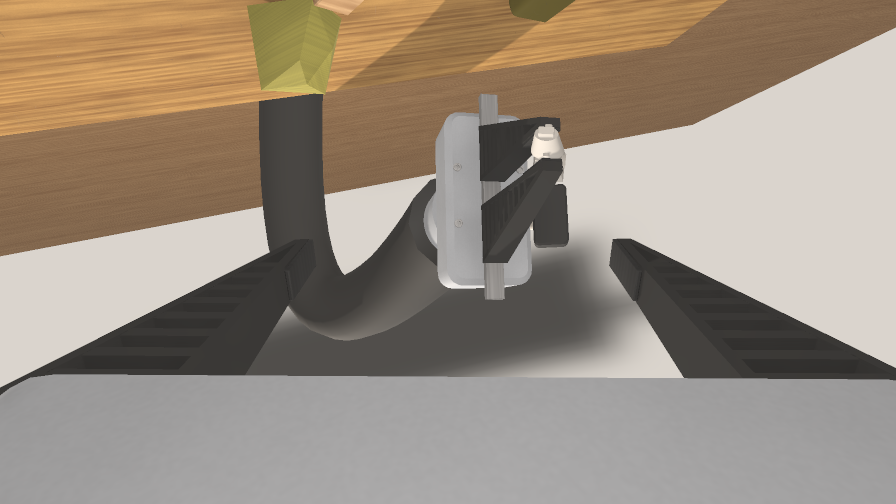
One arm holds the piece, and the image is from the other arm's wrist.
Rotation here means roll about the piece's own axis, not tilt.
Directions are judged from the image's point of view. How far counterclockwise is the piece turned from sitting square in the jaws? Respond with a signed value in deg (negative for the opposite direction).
-8
